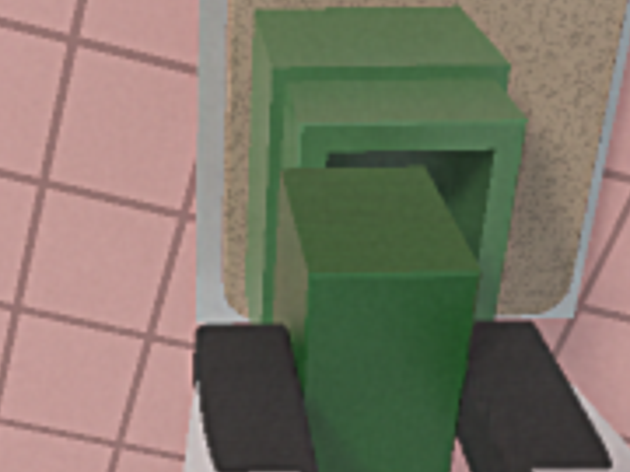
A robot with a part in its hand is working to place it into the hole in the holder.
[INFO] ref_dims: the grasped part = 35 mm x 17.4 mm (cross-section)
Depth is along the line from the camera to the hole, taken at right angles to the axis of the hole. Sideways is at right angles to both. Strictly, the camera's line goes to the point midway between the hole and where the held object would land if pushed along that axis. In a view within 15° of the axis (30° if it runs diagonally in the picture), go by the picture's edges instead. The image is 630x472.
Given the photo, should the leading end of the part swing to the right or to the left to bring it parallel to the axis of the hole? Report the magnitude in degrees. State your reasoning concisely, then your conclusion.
Leading end at (341, 296)
20 mm back along its center line: (366, 376)
If it were straight, that would be at (365, 376)
The difference has a component of 0.3 px to the right
At about 8.88 px/mm, that's 0.3 / 8.88 = 0.0 mm
Its rear end leans asin(0.0 / 20) = 0° that way
=> 0°
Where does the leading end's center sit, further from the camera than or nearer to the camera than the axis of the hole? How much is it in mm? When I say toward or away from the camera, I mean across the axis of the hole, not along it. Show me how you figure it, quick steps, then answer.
Leading end at (341, 296), hole at (396, 286)
Gap along the axis ≈ 12.2 mm
Pushed straight in, it lands at (328, 255)
Its miss has a component of 52.5 px nearer to the camera
Scale that way ≈ 6.4 px/mm
Offset = 52.5 / 6.4 = 8.2 mm
=> 8.2 mm nearer
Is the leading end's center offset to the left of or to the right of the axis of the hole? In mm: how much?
7.2 mm left
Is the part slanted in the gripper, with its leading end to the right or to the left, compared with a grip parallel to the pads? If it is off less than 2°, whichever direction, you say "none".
none
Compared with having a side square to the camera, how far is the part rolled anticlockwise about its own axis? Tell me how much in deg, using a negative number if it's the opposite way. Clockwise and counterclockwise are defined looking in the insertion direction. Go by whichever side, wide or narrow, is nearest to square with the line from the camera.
-19
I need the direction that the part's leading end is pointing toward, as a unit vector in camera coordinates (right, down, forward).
[-0.01, -0.54, 0.84]
